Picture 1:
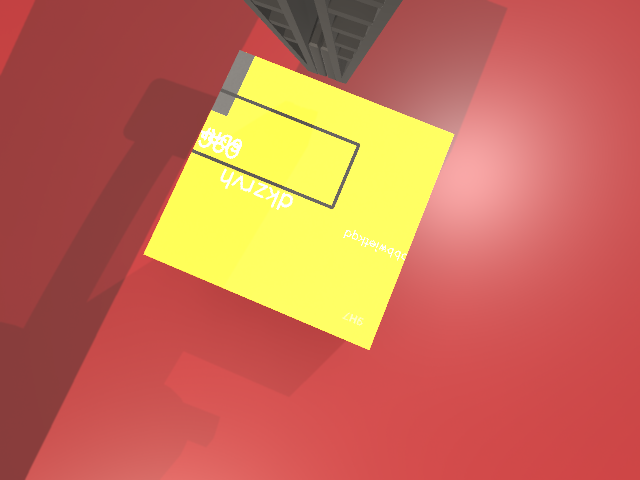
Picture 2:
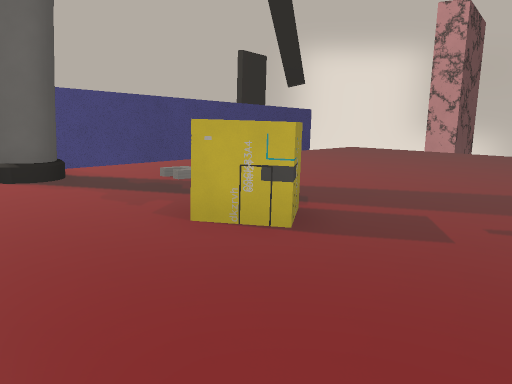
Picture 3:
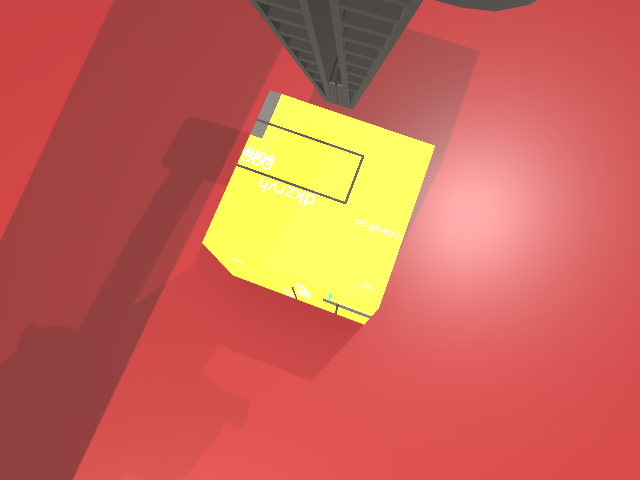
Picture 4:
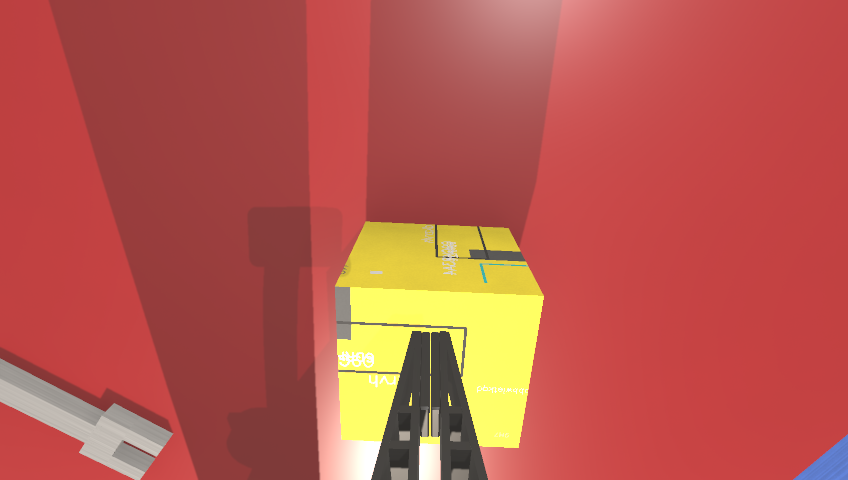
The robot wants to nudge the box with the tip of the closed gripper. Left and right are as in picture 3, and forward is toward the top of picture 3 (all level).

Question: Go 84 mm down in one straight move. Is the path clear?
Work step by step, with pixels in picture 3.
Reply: Path of the gripper's tip: (344, 89) to (338, 172)
Height above the table: 99 mm to 16 mm
After 27 mm, a finger hits the box at (327, 133).
Answer: No
